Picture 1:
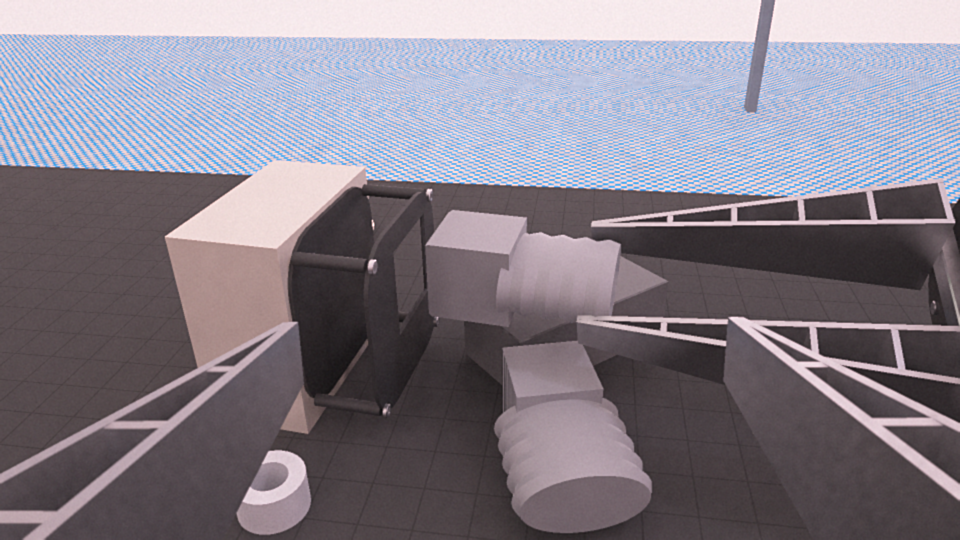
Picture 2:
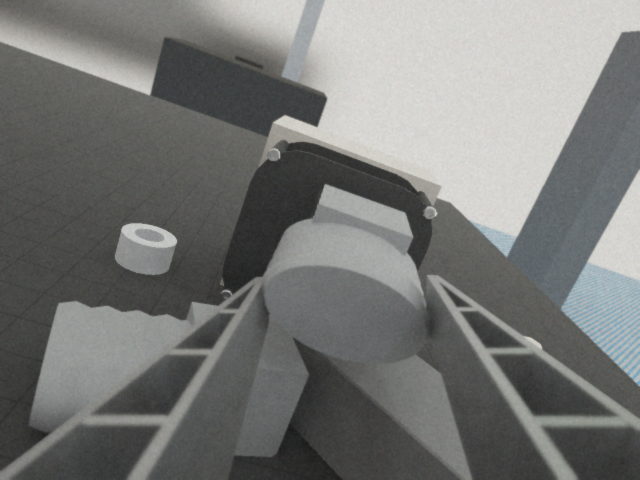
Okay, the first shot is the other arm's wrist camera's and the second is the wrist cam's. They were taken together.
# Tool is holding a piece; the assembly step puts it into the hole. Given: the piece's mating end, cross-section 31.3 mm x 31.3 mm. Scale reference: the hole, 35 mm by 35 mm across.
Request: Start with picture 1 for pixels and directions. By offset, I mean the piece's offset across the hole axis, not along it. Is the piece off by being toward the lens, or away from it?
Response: Toward the lens, 5.3 mm.

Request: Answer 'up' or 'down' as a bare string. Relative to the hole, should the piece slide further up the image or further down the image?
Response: down
